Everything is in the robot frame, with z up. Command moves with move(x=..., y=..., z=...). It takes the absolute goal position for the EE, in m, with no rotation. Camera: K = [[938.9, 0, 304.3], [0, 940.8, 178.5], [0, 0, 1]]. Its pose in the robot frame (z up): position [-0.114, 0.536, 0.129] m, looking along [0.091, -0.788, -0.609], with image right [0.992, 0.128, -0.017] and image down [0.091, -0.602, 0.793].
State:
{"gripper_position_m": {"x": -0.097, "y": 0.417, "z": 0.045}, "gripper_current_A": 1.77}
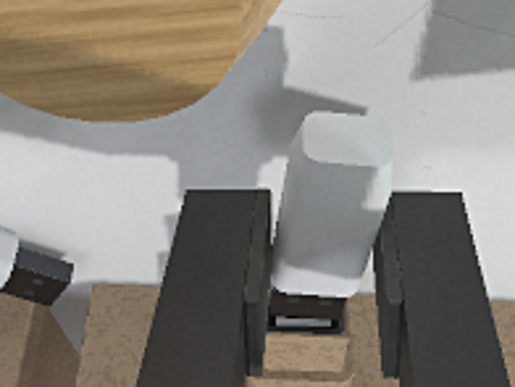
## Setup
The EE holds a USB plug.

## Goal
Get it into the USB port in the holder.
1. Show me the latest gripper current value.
1.77 A

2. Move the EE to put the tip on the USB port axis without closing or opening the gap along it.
move(x=-0.097, y=0.417, z=0.044)
